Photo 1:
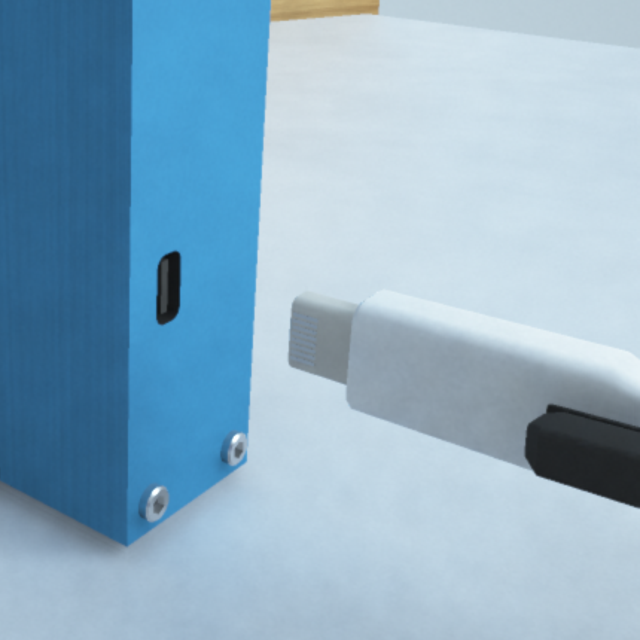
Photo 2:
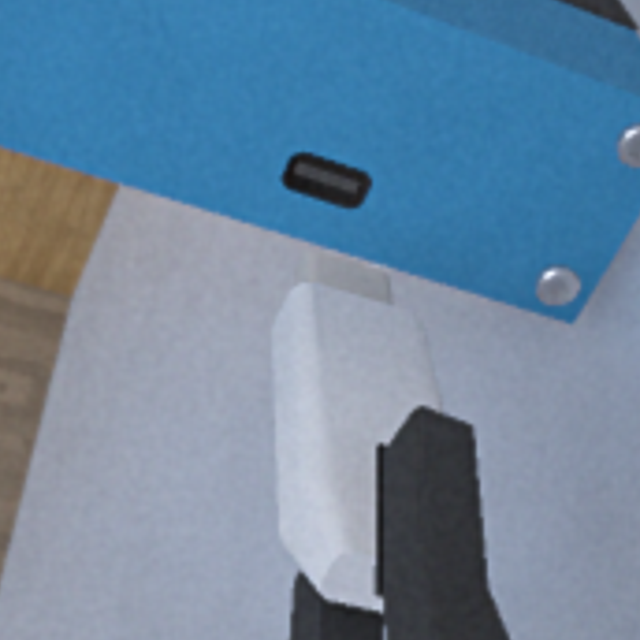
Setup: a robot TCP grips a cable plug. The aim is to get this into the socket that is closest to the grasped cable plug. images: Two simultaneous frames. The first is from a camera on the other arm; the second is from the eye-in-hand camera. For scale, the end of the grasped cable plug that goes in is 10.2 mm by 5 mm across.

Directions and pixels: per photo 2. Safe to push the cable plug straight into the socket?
Yes. It's lined up and straight, so guide it straight in.
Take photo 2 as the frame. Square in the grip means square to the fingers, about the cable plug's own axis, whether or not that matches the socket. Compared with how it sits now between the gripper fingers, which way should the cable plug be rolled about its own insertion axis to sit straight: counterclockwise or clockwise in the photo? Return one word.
clockwise
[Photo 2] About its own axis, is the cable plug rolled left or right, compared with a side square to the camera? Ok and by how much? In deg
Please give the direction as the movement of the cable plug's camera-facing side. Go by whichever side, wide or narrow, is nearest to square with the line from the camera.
right, 29 degrees
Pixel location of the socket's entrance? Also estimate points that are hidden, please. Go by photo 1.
(168, 288)
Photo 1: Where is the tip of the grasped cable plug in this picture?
(298, 328)
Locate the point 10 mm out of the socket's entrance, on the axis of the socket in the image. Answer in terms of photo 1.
(226, 305)
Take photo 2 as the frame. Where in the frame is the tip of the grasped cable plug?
(341, 277)
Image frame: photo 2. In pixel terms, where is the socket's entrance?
(327, 180)
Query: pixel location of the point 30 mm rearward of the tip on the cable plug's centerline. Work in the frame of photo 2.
(366, 465)
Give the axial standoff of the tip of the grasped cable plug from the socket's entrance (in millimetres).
21.3 mm
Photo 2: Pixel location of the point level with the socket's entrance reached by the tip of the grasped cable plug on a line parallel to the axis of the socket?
(328, 181)
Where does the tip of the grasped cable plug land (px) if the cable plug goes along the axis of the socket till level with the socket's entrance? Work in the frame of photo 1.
(168, 289)
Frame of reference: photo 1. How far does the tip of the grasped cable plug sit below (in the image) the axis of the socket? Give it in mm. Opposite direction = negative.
0.2
